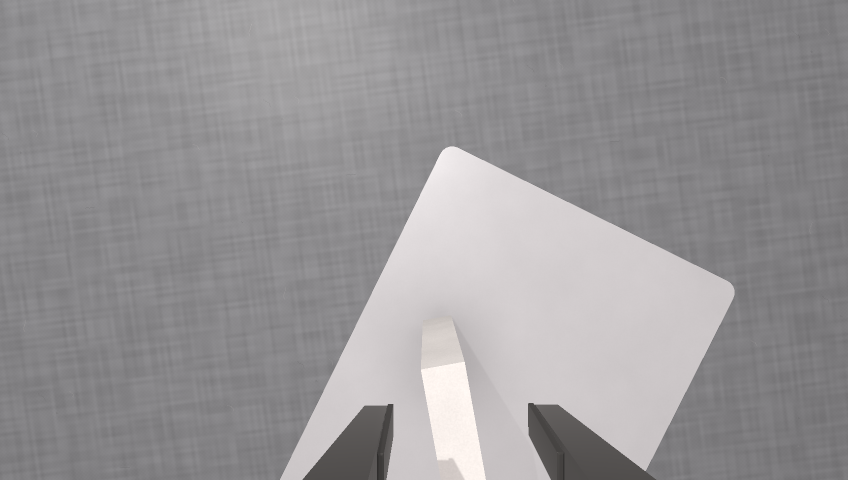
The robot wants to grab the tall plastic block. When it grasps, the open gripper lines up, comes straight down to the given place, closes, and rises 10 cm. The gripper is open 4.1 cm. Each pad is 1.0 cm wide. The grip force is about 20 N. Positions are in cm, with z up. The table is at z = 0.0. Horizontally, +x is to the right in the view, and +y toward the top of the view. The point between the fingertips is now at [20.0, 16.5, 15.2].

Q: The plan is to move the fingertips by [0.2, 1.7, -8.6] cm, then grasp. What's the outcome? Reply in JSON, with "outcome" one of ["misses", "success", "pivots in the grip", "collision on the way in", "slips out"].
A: {"outcome": "misses"}
